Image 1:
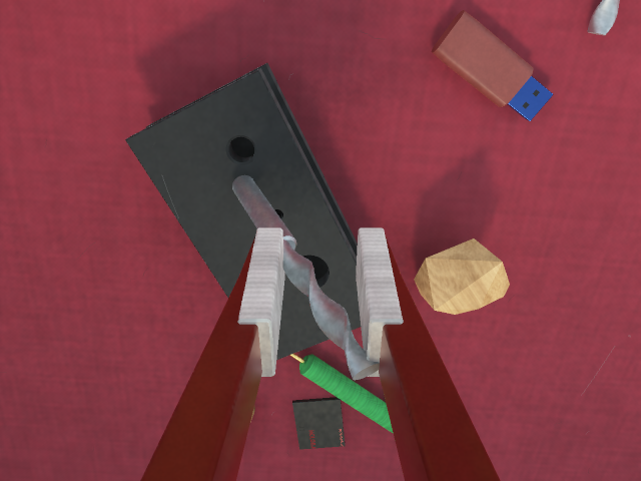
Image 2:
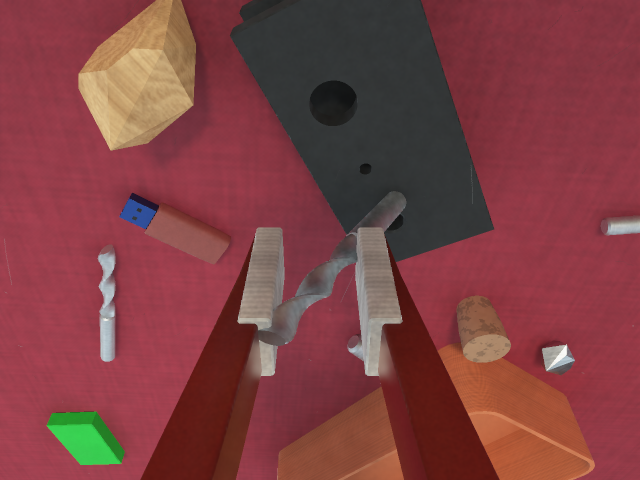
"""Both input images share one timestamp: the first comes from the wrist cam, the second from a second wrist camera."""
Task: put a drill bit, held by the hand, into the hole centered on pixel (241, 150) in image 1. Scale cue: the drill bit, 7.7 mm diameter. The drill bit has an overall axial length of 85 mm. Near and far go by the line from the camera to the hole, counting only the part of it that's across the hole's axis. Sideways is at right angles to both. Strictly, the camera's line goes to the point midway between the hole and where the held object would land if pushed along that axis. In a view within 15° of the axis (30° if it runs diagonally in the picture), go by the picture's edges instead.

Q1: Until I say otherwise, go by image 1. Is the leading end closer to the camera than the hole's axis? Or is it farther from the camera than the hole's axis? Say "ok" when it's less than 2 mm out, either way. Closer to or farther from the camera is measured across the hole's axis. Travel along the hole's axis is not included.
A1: farther

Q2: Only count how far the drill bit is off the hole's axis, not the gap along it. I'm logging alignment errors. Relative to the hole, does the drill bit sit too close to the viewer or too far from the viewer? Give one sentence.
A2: It sits too far from the viewer.

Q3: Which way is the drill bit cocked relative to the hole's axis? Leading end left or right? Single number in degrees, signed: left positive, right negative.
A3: 29
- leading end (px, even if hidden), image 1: (242, 184)
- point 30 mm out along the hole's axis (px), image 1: (225, 177)
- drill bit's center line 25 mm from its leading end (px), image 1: (268, 223)
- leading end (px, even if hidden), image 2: (396, 200)
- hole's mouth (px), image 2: (392, 222)
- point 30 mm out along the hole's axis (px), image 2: (402, 281)
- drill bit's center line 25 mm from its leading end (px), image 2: (371, 228)
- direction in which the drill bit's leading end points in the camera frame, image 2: [0.44, -0.40, 0.80]
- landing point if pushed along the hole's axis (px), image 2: (395, 198)
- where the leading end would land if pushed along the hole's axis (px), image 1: (243, 182)

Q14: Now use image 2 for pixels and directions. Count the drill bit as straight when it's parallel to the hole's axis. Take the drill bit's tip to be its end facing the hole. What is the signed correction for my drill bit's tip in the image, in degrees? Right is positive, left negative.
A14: -22°
